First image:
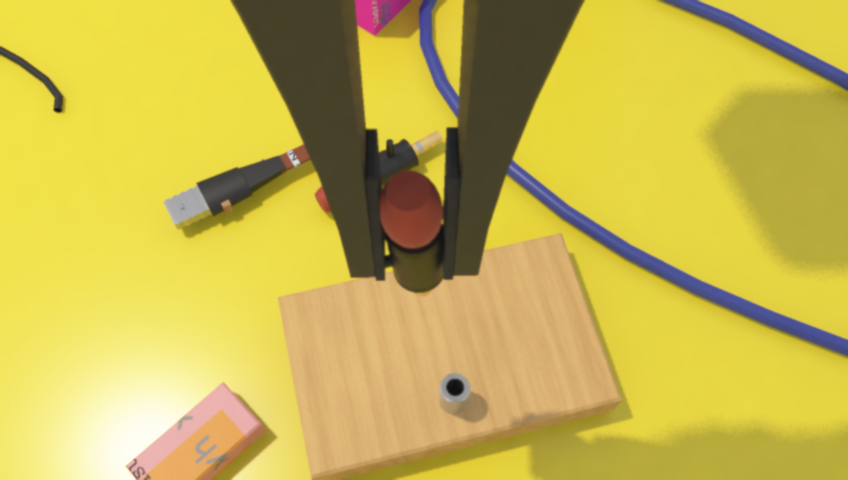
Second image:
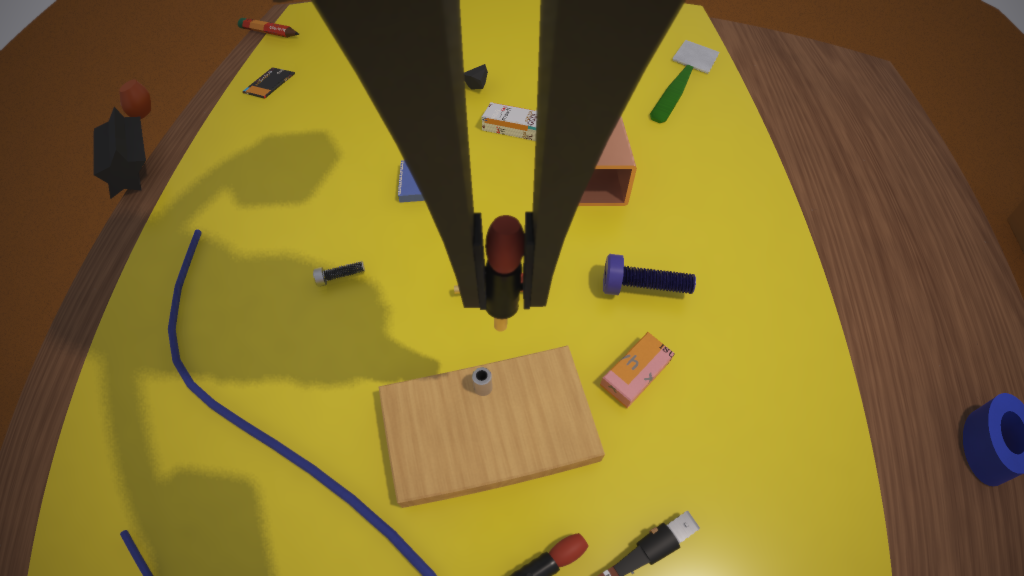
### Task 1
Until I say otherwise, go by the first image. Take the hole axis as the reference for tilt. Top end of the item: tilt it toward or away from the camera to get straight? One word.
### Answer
away
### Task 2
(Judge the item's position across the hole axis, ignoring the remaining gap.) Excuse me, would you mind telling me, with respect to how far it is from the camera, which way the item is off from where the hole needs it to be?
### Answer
Too far from the camera
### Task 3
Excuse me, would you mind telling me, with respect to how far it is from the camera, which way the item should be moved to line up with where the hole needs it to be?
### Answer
Nearer the camera
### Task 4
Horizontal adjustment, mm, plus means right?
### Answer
8 mm
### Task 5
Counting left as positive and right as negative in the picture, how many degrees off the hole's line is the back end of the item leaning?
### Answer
2°
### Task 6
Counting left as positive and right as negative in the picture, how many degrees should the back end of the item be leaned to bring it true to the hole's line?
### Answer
-2°
